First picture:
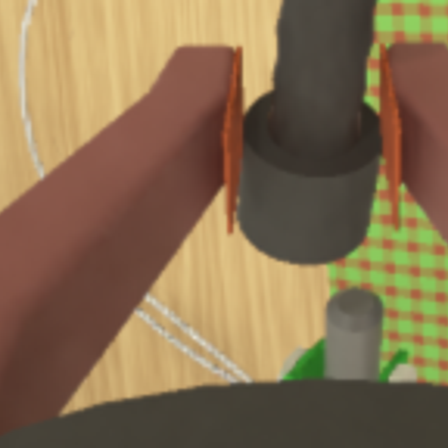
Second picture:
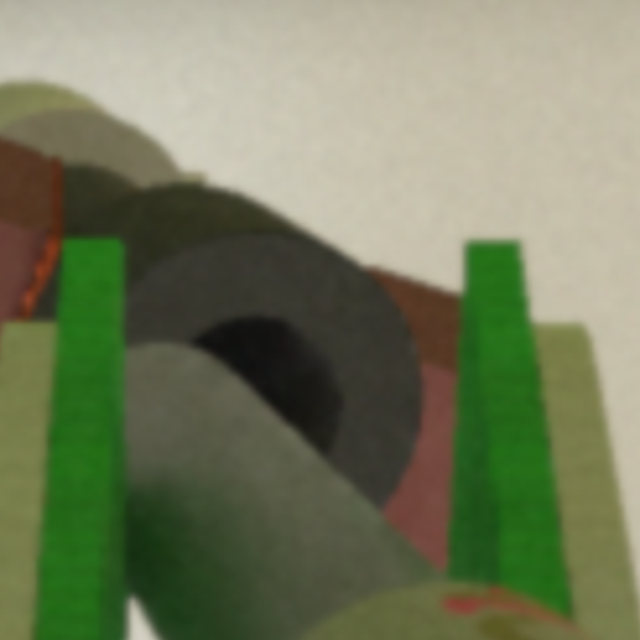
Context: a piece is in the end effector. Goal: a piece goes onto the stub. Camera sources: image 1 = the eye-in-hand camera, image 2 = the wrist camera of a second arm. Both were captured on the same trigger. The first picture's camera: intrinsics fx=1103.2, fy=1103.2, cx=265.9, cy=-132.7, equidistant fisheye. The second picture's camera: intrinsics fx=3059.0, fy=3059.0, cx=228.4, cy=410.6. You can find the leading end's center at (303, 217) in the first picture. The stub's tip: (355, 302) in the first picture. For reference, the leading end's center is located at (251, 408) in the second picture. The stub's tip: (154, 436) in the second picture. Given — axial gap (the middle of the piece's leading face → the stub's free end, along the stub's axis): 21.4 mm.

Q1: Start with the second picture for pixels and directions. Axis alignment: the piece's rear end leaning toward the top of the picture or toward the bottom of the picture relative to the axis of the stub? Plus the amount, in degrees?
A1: 3 degrees up
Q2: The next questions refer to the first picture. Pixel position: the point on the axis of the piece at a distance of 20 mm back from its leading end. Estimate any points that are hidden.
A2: (314, 125)
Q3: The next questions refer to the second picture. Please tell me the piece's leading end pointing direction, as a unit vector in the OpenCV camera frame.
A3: [0.23, 0.21, -0.95]
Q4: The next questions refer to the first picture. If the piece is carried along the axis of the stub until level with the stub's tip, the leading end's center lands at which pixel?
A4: (303, 299)
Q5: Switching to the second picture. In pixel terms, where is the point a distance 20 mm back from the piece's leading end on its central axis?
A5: (178, 343)
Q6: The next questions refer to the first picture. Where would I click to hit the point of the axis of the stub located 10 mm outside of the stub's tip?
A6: (357, 265)
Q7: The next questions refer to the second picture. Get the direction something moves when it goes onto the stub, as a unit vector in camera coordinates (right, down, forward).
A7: [0.16, 0.16, -0.97]
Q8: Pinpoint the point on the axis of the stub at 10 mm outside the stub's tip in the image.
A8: (129, 405)
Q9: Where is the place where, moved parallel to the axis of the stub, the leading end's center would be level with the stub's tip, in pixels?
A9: (319, 475)
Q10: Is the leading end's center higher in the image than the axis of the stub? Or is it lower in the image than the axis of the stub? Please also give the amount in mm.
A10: 2 mm lower
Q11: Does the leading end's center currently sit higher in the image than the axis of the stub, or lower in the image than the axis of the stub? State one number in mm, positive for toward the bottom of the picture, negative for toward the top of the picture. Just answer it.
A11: 2
